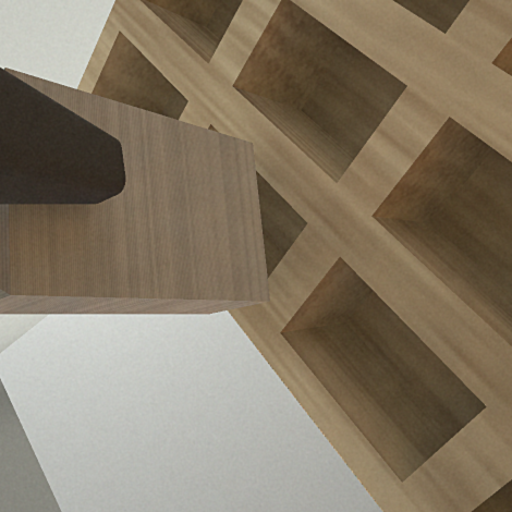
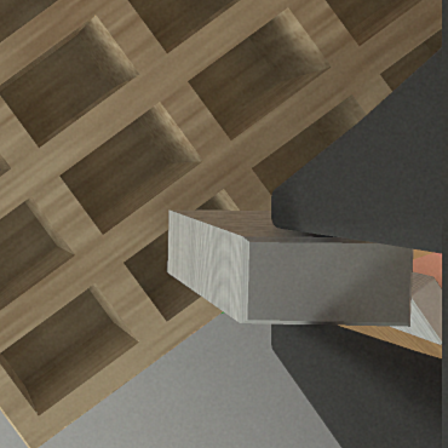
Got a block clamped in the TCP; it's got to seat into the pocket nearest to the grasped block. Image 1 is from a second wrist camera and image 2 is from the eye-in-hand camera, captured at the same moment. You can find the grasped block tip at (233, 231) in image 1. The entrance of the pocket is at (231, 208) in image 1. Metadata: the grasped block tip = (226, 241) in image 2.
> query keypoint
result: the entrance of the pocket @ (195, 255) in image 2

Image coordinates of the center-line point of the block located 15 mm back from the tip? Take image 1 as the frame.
(149, 219)
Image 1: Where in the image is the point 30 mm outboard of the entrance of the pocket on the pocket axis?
(58, 190)
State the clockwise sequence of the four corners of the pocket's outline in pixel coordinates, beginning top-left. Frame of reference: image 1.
(210, 123), (307, 223), (252, 299), (169, 196)
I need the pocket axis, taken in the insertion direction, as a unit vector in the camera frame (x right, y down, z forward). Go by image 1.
[0.66, 0.00, 0.75]
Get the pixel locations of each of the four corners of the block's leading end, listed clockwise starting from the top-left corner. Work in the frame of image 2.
(171, 213), (284, 213), (282, 269), (170, 268)
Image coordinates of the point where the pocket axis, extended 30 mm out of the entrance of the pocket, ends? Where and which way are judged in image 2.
(276, 278)
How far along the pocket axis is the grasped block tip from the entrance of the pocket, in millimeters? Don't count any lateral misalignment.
3.9 mm
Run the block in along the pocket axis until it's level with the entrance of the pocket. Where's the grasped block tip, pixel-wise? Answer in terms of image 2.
(217, 239)
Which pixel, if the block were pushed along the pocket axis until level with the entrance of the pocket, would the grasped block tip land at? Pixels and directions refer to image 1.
(250, 232)
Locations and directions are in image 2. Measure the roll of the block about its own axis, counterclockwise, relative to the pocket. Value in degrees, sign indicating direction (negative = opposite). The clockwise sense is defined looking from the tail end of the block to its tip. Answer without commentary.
-36
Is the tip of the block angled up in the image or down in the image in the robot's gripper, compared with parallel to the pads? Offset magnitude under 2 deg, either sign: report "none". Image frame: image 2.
Up
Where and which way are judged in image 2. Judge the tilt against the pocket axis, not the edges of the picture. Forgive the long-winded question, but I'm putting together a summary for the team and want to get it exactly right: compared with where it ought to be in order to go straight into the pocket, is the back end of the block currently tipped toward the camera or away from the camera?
Toward
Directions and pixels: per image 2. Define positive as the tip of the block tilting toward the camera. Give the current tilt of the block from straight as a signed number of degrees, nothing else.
-4
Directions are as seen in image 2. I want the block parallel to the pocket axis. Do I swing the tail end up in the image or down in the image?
Up
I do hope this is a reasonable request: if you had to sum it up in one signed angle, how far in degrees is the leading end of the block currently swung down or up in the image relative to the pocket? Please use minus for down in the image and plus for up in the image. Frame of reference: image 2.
+4°
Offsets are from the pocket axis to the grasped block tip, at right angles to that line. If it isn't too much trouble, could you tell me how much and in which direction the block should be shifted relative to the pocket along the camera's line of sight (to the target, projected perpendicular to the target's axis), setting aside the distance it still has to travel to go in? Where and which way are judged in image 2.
3.7 mm toward the camera
